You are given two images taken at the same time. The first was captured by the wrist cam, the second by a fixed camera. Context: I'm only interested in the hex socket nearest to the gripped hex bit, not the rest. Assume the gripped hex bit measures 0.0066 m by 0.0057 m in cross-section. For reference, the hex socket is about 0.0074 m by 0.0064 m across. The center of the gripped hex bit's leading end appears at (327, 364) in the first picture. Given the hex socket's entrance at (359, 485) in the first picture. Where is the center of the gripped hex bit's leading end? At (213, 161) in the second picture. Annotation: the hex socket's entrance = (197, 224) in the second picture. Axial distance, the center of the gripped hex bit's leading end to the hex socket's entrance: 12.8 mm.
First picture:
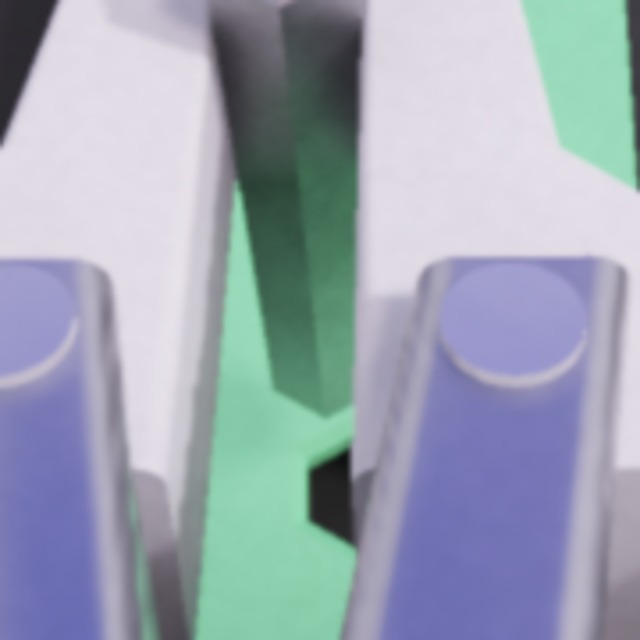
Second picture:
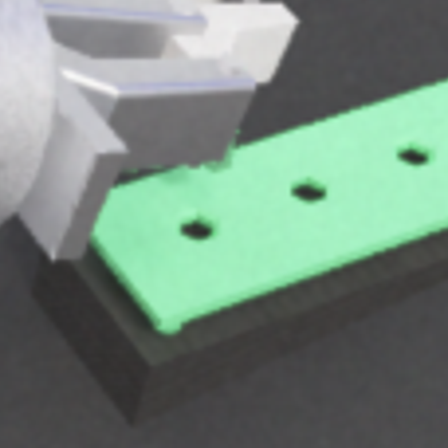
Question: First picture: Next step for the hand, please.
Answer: Shift the gripped hex bit 1.2 mm right and 2.6 mm toward the camera. Then push it straight in.
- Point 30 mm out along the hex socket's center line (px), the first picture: (342, 273)
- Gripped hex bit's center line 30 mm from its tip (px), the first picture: (298, 91)
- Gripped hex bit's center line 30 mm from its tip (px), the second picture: (235, 28)
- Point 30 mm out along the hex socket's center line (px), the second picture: (218, 95)
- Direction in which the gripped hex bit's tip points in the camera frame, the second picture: [-0.16, 0.76, 0.63]
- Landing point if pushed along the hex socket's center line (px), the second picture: (205, 215)
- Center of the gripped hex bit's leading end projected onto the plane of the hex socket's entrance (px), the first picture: (335, 446)
